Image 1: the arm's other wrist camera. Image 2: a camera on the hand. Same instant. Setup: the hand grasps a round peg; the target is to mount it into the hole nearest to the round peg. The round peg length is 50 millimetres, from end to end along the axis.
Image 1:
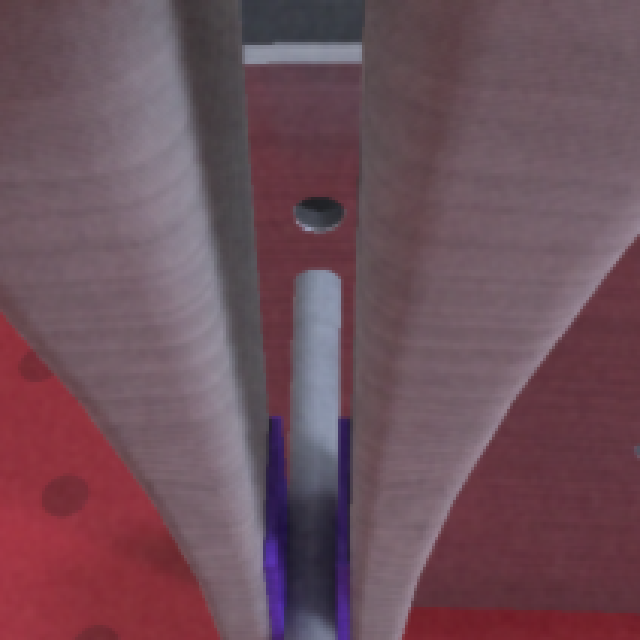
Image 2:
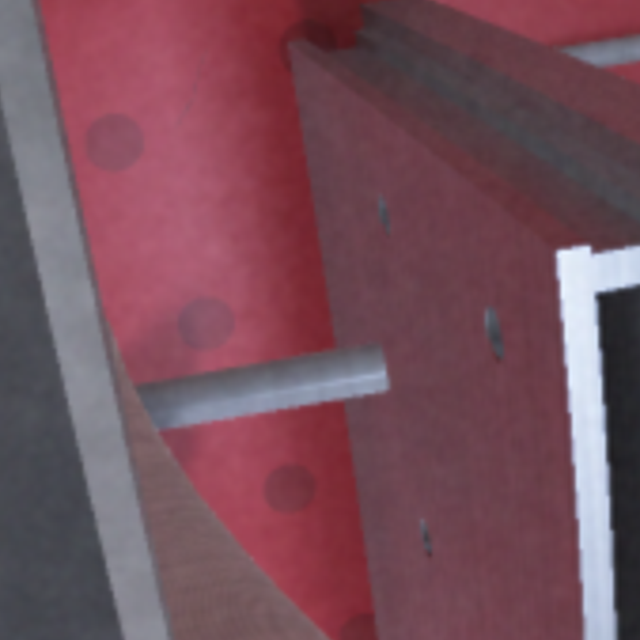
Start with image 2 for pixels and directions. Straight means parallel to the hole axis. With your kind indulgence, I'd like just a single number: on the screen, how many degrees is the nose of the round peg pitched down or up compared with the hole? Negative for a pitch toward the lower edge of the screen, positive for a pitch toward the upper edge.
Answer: -2°
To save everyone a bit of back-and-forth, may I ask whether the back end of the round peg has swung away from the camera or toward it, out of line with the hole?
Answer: Away
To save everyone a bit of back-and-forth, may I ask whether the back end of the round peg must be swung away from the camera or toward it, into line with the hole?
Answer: Toward
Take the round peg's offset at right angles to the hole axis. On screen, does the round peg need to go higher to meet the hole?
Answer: Yes
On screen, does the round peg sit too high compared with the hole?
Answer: No
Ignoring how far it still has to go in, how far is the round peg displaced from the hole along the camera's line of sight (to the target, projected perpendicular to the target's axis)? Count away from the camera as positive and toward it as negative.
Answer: -2 mm
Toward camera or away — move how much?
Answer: 2 mm away from the camera.
